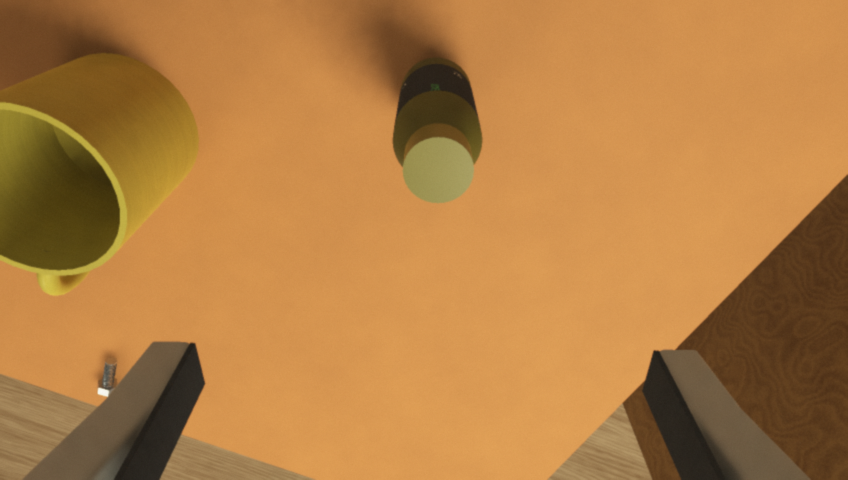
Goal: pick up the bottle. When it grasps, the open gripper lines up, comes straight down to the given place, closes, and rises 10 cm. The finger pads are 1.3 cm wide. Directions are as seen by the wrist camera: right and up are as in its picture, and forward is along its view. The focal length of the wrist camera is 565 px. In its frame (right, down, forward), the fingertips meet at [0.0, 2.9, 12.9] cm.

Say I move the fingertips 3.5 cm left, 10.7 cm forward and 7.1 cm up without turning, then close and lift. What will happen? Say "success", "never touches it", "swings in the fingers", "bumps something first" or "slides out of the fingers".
bumps something first

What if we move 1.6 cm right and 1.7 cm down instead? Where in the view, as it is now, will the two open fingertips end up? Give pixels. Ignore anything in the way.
[272, 438] and [718, 445]

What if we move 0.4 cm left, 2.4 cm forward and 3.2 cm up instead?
[219, 225] and [595, 231]

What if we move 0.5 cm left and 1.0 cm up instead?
[177, 317] and [623, 324]

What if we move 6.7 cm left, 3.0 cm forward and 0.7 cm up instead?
[7, 313] and [368, 319]

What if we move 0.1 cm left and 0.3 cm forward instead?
[200, 360] and [635, 367]

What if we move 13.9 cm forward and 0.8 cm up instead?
[316, 281] and [531, 285]
